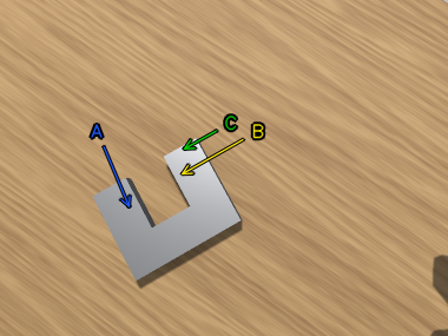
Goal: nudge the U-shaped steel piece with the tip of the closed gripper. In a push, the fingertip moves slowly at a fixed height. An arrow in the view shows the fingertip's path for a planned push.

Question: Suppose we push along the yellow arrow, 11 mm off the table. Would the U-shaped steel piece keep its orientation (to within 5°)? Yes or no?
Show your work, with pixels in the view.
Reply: The push goes from [243, 139] to [182, 173].
In the view, it goes mostly left.
The center of mass is at [171, 212].
The push's line passes above the center of mass.
Pushing left, above the center of mass, turns it counterclockwise.
Answer: No
